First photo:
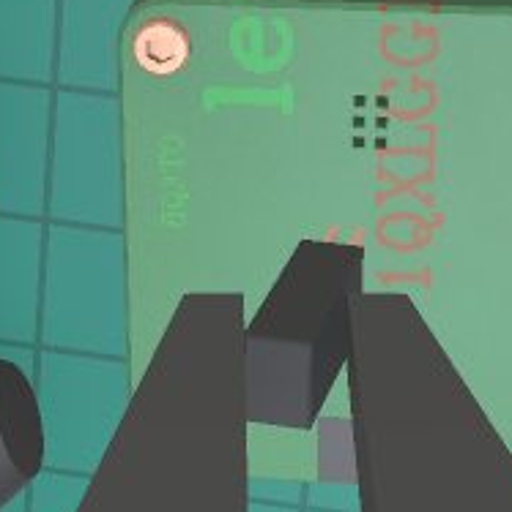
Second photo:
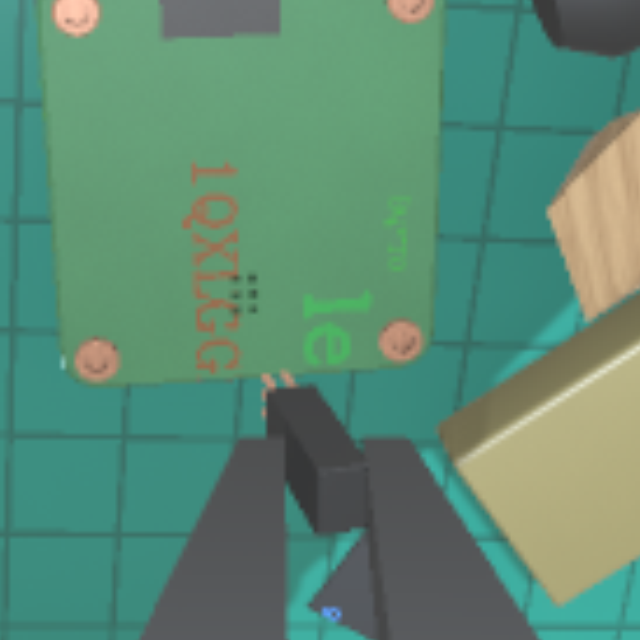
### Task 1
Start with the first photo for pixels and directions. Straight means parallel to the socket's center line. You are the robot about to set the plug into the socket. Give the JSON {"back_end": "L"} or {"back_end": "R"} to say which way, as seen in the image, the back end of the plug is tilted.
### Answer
{"back_end": "L"}

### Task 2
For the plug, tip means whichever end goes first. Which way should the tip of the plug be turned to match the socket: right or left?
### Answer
Left
